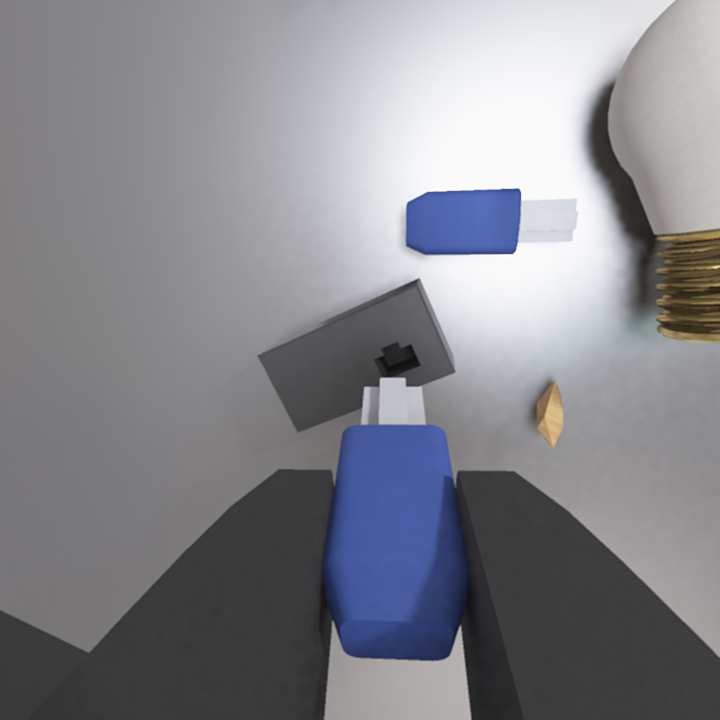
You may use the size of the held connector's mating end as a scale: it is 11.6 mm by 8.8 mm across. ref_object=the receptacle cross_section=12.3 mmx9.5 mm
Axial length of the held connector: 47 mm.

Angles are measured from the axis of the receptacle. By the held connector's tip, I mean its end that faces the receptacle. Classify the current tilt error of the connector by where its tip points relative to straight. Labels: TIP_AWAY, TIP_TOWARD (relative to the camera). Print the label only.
TIP_TOWARD

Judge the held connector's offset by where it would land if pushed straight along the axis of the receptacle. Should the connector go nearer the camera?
No

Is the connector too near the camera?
Yes

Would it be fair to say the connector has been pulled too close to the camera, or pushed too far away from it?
pulled

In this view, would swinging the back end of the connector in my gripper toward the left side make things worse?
No

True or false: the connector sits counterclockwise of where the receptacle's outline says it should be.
False.

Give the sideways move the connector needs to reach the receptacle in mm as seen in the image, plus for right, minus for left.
-1.6 mm

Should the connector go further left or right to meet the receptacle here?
left

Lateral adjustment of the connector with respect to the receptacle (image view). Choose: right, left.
Left
